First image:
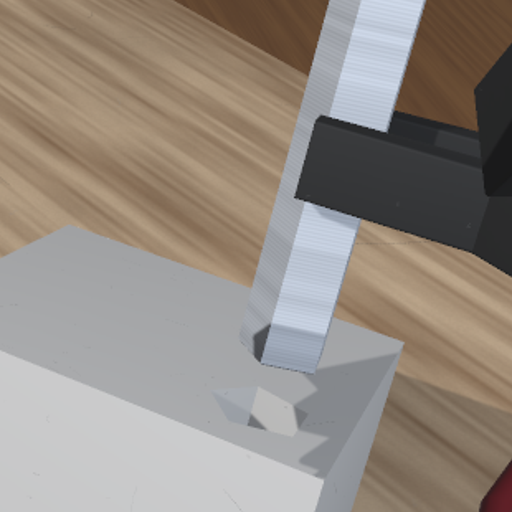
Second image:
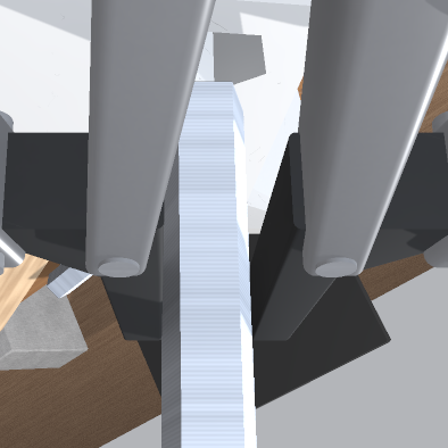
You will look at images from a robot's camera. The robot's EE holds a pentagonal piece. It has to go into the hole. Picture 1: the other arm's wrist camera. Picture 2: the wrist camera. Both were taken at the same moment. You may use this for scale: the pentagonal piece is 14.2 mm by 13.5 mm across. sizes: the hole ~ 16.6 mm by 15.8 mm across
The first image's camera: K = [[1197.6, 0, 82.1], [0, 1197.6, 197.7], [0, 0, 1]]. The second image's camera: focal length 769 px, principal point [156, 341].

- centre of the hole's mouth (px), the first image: [259, 409]
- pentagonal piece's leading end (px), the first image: [281, 354]
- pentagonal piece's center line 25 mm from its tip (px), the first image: [321, 212]
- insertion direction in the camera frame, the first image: [-0.21, 0.93, 0.29]
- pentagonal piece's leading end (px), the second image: [202, 101]
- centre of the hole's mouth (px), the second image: [222, 60]
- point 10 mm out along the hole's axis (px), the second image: [224, 110]
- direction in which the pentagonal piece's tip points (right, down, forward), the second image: [0.00, -0.95, 0.30]
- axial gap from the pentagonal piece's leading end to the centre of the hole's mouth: 8.8 mm
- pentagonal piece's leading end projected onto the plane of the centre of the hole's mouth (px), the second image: [202, 58]
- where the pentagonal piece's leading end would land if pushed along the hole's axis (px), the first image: [267, 402]

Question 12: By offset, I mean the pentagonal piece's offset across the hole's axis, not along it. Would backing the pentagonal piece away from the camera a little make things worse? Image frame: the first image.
Yes

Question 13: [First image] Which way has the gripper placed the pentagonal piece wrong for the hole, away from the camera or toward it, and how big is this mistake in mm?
Away from the camera, 3.6 mm.

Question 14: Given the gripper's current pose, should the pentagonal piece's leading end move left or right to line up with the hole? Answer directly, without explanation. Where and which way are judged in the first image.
left

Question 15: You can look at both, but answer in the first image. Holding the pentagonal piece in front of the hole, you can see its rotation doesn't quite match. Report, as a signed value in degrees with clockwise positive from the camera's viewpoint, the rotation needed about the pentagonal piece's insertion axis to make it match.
+6 degrees

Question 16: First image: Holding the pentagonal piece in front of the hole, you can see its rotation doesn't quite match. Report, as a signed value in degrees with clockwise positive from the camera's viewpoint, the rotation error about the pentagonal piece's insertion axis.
-6 degrees
